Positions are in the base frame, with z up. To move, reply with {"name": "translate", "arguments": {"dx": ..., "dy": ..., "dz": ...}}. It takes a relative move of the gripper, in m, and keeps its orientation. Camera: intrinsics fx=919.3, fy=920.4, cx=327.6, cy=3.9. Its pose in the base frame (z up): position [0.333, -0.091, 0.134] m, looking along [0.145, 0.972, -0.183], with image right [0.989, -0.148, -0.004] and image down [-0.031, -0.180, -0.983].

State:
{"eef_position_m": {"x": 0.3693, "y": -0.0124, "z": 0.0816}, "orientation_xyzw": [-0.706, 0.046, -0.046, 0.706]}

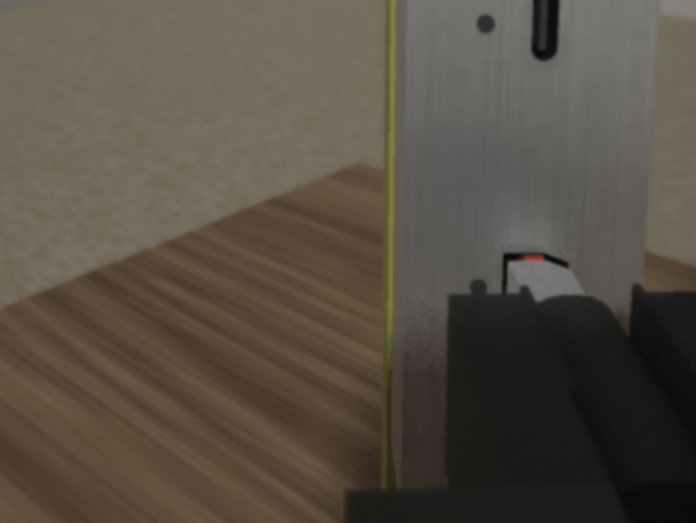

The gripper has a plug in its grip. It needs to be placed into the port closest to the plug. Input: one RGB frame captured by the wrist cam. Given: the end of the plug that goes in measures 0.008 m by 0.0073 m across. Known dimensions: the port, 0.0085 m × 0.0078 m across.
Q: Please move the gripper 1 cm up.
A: {"name": "translate", "arguments": {"dx": 0.0000, "dy": 0.0000, "dz": 0.0100}}
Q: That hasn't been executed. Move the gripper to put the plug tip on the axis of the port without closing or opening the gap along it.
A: {"name": "translate", "arguments": {"dx": 0.0000, "dy": 0.0000, "dz": 0.0000}}
